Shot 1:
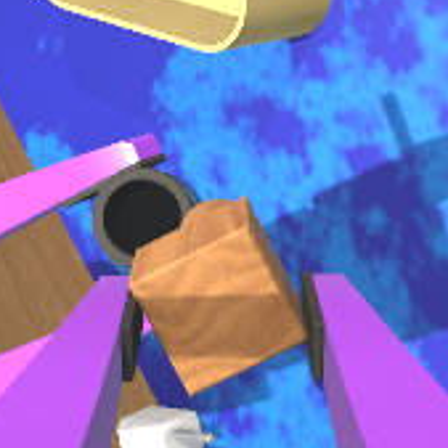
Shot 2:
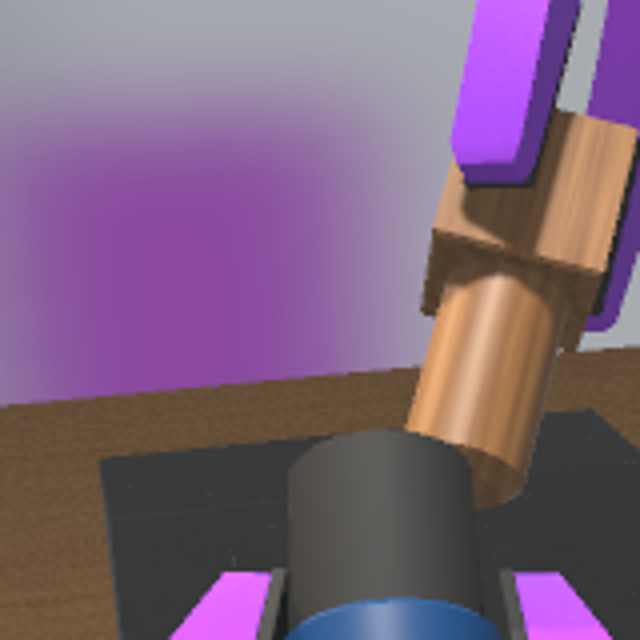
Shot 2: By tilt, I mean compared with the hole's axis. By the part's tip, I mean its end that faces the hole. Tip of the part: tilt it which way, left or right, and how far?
18° to the right
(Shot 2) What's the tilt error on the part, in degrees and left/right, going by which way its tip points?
18° left
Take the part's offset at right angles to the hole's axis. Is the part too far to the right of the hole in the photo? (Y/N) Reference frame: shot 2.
Y
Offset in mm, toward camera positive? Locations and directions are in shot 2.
-12 mm
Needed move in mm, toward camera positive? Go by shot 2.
12 mm
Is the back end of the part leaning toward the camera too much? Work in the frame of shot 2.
Yes
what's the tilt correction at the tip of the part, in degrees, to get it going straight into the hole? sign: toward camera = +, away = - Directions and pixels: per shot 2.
+4°
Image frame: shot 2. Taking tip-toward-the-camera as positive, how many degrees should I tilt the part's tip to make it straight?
4 degrees
